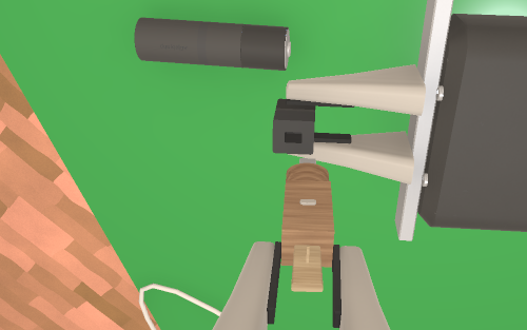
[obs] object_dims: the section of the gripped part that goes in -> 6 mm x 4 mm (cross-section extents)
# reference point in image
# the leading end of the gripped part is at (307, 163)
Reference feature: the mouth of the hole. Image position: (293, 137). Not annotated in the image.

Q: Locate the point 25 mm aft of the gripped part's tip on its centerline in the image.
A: (307, 196)
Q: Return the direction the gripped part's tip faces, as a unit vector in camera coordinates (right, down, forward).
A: [0.03, -0.51, 0.86]
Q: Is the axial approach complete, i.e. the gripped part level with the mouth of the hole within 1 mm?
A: Yes
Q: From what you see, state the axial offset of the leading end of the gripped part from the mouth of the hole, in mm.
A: 0
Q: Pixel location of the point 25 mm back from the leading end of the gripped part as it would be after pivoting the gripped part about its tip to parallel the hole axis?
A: (305, 196)
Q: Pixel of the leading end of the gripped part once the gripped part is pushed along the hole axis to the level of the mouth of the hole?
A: (307, 162)
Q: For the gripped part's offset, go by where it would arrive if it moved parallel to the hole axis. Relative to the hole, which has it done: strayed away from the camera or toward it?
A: away
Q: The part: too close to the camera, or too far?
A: Too far
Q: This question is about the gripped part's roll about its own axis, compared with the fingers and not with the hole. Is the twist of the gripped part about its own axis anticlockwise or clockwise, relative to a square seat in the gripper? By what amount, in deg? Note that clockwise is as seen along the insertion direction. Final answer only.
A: 0 degrees
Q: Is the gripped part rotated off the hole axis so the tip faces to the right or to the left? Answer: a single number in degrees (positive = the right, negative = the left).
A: -1
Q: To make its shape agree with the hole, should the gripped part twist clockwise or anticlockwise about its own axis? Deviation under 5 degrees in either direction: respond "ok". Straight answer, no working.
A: ok
